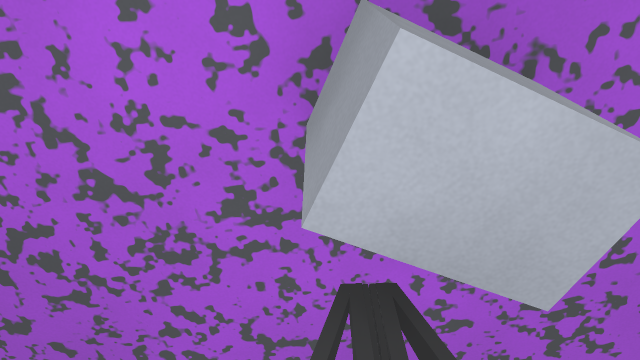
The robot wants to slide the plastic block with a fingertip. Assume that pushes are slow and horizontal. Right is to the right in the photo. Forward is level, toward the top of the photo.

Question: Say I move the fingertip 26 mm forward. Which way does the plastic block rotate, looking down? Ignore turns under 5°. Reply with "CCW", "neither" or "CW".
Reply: CW

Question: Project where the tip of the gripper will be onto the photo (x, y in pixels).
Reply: [377, 183]

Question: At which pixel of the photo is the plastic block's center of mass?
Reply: [445, 139]

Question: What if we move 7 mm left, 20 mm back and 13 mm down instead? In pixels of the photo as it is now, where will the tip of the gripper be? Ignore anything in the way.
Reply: [333, 311]
